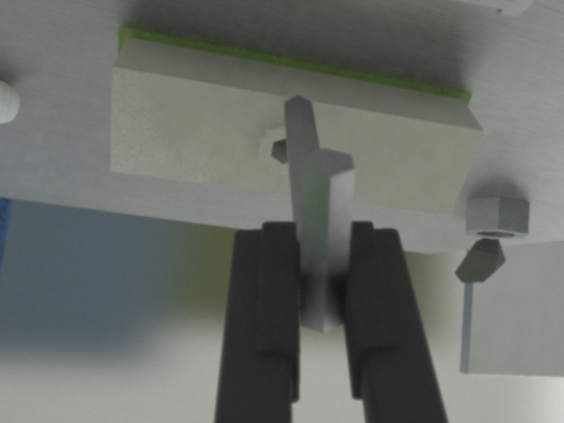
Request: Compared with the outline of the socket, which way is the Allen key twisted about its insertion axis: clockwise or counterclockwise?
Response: It's twisted counterclockwise.
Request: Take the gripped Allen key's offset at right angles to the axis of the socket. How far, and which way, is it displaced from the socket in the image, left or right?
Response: 5 mm right
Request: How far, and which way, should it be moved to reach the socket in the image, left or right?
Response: 5 mm left
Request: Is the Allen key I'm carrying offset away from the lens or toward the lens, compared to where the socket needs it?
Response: It's offset toward the lens.
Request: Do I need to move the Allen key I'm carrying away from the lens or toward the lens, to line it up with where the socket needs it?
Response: I need to move it away from the lens.
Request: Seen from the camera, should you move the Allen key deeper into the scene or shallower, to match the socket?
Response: Deeper
